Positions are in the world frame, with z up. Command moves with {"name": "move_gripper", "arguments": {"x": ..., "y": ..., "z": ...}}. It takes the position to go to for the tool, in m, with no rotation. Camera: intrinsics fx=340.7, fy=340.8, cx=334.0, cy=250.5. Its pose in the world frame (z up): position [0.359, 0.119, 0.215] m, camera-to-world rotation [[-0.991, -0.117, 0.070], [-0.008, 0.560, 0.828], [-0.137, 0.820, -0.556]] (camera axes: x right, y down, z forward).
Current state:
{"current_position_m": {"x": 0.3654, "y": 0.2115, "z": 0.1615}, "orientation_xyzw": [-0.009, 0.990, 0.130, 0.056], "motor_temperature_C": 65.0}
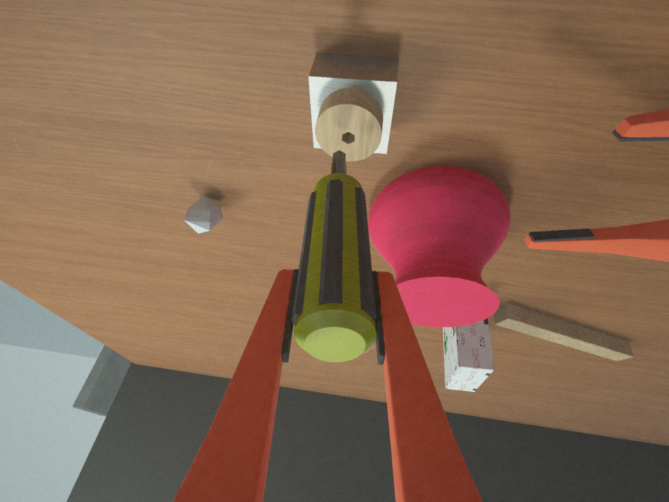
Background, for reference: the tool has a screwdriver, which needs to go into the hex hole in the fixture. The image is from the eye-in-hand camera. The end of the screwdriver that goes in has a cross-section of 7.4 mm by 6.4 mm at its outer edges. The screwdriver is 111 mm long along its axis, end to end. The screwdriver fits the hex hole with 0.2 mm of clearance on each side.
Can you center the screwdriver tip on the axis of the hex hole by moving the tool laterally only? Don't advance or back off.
{"name": "move_gripper", "arguments": {"x": 0.3625, "y": 0.2115, "z": 0.1615}}
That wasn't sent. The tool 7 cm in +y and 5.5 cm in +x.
{"name": "move_gripper", "arguments": {"x": 0.4204, "y": 0.2815, "z": 0.1615}}
